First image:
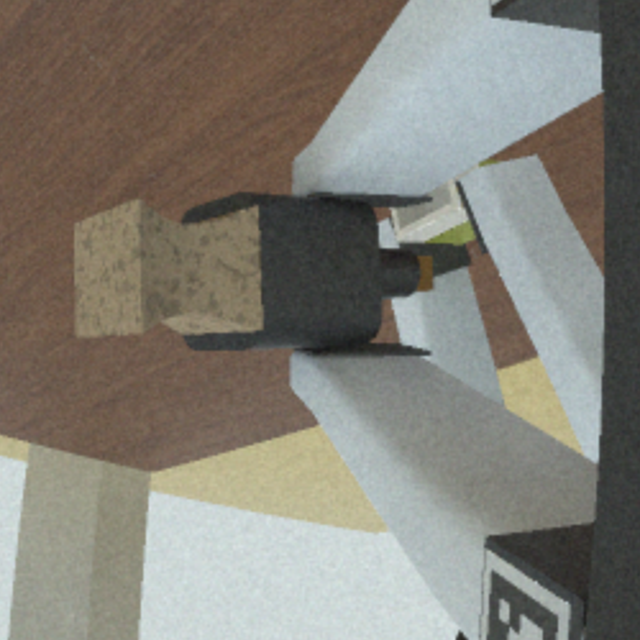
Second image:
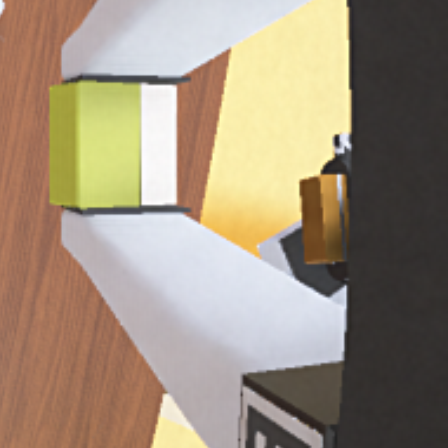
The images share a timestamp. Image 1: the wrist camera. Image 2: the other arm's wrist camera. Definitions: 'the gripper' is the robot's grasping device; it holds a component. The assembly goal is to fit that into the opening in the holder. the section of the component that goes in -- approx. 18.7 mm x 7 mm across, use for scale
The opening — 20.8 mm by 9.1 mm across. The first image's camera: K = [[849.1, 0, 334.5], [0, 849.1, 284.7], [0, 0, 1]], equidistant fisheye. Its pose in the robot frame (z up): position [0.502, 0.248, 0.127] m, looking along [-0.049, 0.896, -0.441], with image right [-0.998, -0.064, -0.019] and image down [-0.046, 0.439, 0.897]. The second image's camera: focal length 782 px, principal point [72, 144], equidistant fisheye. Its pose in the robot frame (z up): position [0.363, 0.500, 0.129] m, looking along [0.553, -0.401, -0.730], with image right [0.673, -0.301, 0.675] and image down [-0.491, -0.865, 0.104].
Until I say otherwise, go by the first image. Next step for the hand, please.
Tilt the component's rear end 3° away from the camera, pivoting on its leading end. Roll it 11° counterclockwise, as seen from its rear end. Shift the component 17.8 mm up in the image and 23.5 mm away from the camera. Then slide it straight in.
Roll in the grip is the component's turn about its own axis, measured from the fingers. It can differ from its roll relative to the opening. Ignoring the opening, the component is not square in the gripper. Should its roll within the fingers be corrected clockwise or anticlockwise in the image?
Clockwise
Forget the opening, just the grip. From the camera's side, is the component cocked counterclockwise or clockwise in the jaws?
counterclockwise
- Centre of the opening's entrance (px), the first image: [421, 199]
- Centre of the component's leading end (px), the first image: [403, 277]
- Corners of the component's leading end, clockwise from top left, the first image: [375, 265], [432, 257], [433, 290], [376, 295]
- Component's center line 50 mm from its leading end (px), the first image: [189, 274]
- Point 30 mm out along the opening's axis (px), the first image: [320, 191]
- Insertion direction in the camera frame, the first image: [0.83, 0.00, 0.56]
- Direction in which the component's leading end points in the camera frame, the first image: [0.79, 0.00, 0.61]
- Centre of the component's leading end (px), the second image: [312, 219]
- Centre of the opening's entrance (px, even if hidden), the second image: [158, 144]
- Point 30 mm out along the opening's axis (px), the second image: [260, 144]
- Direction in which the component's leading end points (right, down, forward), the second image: [-0.89, -0.06, -0.45]
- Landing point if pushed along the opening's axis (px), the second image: [228, 226]
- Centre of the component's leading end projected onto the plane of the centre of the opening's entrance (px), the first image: [484, 277]
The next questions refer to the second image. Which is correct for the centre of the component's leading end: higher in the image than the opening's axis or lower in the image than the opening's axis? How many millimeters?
Lower, 17.5 mm
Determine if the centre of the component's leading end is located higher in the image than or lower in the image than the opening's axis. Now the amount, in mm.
Lower, 17.5 mm
